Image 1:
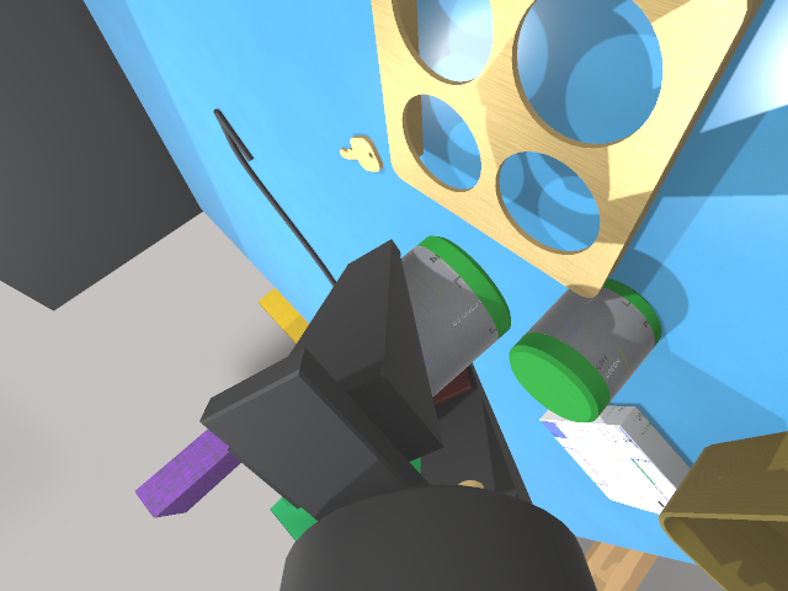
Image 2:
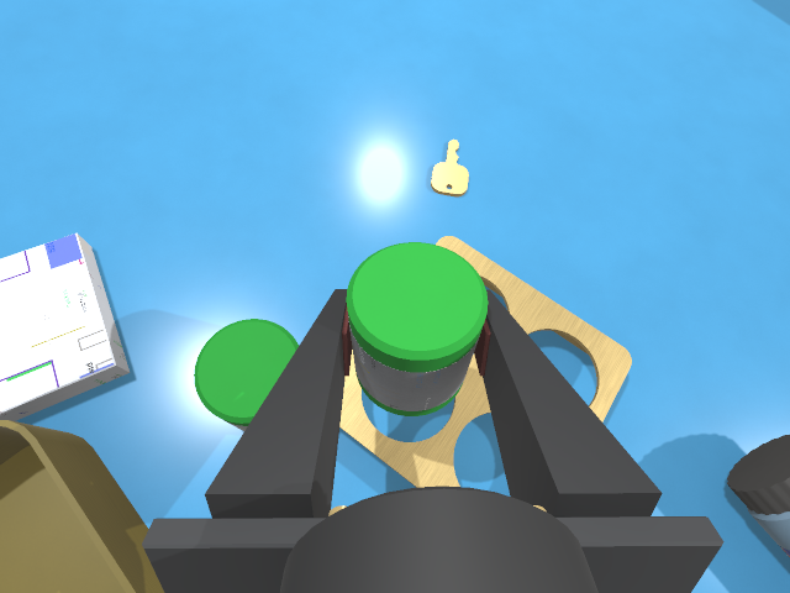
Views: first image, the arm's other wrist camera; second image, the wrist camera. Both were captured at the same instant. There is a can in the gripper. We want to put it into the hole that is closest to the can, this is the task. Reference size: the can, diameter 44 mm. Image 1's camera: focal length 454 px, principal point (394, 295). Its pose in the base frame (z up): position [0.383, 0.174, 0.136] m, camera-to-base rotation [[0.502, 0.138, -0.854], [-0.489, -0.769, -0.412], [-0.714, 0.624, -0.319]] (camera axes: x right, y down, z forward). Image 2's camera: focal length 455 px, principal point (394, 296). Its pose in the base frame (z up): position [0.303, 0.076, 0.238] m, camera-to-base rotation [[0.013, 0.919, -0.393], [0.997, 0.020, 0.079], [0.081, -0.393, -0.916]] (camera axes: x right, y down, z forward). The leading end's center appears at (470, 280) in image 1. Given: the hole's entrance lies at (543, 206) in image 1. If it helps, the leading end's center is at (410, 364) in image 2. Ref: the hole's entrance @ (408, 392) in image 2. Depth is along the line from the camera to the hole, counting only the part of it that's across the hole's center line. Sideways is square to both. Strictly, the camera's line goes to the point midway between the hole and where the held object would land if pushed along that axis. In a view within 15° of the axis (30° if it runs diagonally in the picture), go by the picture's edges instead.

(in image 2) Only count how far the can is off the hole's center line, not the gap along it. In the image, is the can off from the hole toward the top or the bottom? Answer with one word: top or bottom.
top
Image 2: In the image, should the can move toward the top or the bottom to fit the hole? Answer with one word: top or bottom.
bottom
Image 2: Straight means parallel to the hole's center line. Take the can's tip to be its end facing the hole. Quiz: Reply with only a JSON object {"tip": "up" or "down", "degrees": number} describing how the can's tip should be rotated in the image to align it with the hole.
{"tip": "up", "degrees": 11}
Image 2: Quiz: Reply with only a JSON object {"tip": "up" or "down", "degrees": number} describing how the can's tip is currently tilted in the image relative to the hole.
{"tip": "down", "degrees": 11}
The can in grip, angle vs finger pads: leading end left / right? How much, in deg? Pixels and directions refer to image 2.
0°
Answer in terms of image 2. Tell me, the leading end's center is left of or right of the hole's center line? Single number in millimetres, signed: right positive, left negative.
-4
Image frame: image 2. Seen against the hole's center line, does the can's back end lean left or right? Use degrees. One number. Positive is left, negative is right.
4
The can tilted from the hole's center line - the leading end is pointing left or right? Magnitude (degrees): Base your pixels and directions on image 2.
right, 4°
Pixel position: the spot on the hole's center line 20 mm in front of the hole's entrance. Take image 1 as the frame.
(510, 236)
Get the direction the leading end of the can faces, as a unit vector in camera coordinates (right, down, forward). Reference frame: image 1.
[0.76, -0.63, 0.13]
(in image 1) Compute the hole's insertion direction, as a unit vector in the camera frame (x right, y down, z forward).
[0.71, -0.62, 0.32]
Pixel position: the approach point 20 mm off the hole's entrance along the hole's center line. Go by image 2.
(413, 383)
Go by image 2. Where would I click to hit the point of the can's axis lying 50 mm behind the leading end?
(417, 295)
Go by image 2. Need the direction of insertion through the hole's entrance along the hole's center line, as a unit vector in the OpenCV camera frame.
[-0.08, 0.39, 0.92]
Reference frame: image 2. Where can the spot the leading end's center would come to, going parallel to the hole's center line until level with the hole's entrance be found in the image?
(400, 386)
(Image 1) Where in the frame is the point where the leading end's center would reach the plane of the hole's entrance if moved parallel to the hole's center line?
(540, 215)
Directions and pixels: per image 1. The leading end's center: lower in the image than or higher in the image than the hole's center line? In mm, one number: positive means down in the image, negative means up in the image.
2
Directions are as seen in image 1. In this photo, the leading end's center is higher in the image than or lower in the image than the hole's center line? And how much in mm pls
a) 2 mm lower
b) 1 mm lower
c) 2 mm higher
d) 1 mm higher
a
